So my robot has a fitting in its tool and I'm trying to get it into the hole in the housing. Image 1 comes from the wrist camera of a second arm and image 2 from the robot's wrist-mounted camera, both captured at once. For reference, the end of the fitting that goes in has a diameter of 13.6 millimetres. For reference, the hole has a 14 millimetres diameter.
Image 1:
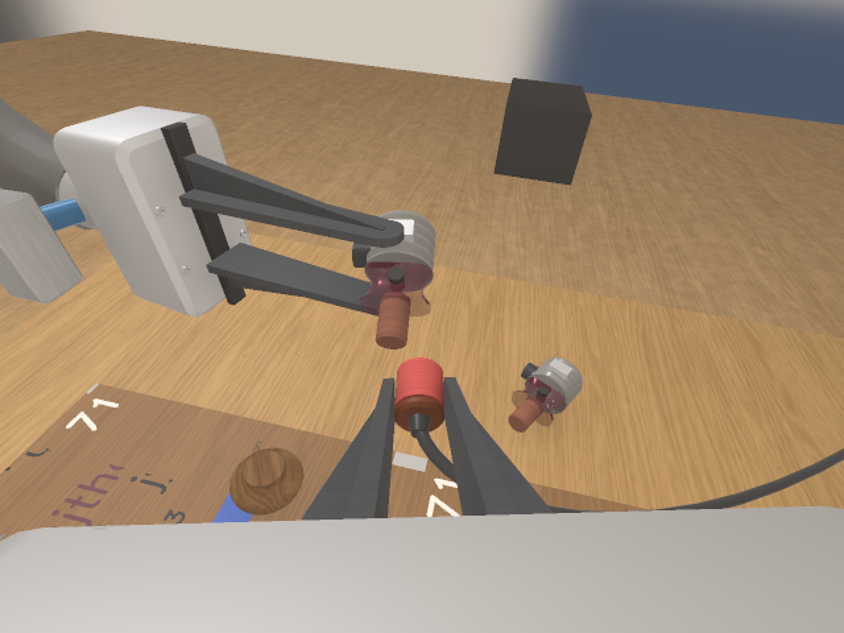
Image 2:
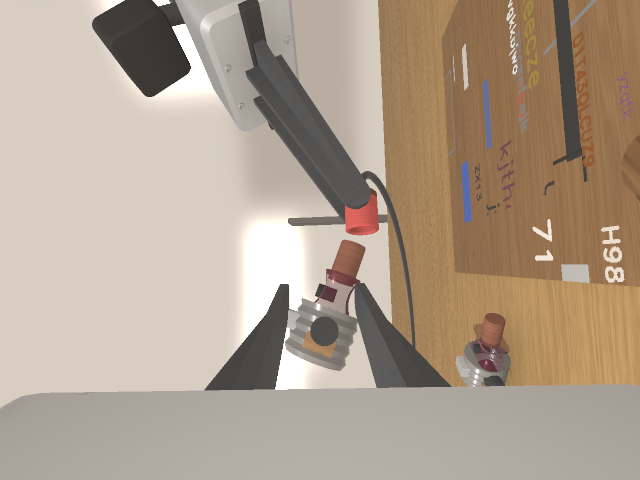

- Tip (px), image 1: (391, 342)
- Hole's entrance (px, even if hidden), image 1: (420, 373)
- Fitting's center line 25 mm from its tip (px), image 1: (396, 293)
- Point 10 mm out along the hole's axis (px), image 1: (420, 356)
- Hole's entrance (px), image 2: (362, 230)
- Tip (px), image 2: (353, 244)
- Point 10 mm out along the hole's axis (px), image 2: (363, 247)
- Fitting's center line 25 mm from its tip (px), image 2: (338, 288)
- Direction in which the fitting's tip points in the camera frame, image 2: [0.35, -0.92, 0.19]
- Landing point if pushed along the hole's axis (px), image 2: (353, 224)
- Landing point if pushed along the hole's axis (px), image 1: (389, 362)
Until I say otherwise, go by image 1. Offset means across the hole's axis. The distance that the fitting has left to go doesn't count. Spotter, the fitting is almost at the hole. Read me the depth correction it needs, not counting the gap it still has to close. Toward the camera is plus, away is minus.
-6 mm
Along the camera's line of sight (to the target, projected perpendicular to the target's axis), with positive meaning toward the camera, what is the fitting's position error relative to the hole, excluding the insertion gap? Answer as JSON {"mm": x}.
{"mm": 6}
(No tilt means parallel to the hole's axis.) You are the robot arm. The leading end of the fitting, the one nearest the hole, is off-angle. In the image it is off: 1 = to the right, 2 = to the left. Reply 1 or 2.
2
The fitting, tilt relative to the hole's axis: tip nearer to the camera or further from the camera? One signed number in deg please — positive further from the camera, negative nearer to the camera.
+21
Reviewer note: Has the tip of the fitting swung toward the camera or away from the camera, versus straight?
The tip has swung 21° away from the camera.
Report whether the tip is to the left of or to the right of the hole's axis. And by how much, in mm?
13 mm left
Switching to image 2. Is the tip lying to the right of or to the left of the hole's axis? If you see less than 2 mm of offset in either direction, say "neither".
Left
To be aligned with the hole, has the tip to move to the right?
Yes
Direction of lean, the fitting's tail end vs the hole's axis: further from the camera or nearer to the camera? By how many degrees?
1 deg further
